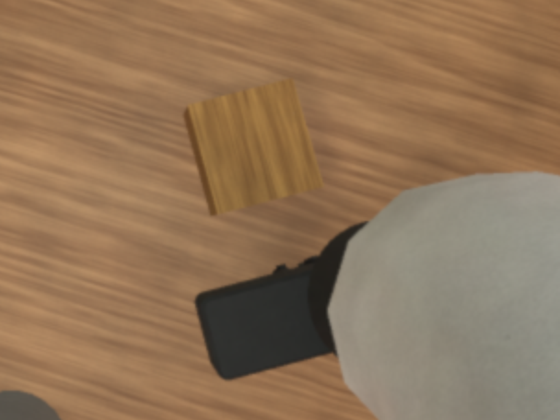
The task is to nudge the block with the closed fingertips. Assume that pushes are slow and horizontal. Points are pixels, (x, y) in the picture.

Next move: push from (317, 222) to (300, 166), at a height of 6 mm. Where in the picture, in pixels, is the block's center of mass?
(250, 149)

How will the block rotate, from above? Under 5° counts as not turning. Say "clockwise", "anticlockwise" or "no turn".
anticlockwise
